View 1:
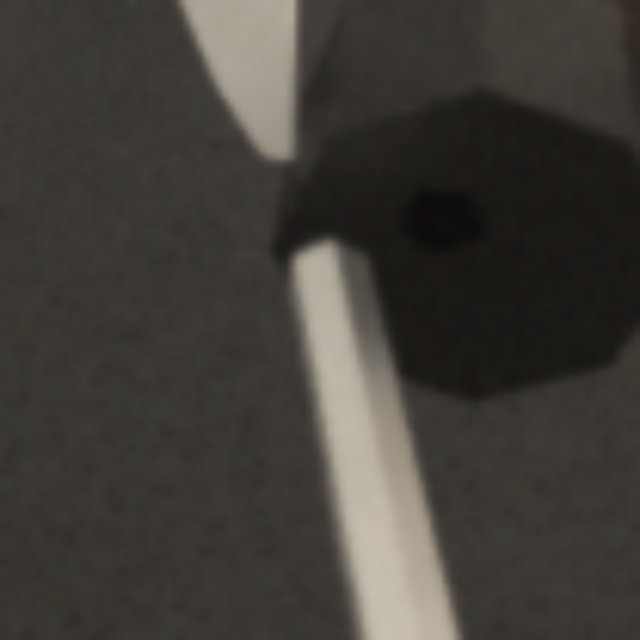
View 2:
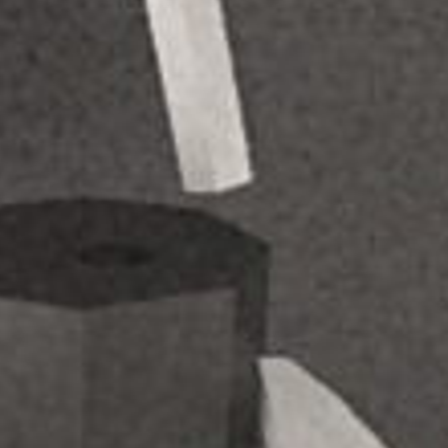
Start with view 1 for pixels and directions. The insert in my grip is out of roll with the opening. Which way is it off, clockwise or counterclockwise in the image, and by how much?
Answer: Counterclockwise, by 22°.
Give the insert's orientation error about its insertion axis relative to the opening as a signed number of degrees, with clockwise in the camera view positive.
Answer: -22°
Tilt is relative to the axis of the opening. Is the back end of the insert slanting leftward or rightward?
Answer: It slants rightward.
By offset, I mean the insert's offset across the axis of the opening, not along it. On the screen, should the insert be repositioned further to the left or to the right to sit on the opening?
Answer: It should be repositioned further to the right.
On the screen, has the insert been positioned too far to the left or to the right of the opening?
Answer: It has been positioned too far to the left.
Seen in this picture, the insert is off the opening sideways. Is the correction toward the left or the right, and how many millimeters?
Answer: Toward the right, 11.4 mm
